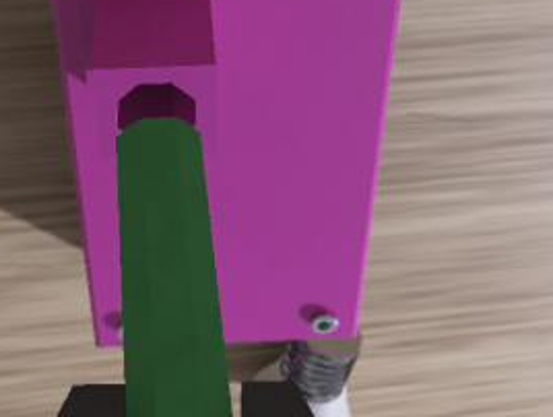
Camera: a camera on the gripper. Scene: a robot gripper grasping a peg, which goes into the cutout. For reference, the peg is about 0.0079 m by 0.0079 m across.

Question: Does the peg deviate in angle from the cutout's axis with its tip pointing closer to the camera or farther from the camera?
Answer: Closer

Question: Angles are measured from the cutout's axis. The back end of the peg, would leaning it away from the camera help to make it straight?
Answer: No

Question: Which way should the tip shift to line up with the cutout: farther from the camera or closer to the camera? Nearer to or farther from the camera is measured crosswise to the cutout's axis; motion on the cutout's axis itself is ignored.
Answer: Farther

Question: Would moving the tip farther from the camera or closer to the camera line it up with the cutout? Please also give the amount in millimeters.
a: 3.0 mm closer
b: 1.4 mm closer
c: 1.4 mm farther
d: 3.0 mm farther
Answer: d

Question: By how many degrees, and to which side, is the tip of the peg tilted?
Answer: 2° to the left

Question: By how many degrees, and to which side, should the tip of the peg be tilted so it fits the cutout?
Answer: 2° to the right

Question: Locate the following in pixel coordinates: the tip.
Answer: (158, 145)

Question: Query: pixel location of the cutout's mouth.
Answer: (156, 114)

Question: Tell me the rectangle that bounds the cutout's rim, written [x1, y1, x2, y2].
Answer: [115, 83, 196, 143]

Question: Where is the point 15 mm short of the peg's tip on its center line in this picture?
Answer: (168, 285)

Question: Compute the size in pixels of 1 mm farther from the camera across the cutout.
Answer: 7.3

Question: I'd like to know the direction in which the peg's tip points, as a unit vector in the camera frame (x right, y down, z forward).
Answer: [-0.07, -0.71, 0.70]

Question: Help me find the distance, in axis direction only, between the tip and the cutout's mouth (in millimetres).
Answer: 7.9

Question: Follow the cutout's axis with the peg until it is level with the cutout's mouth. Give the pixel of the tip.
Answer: (157, 91)
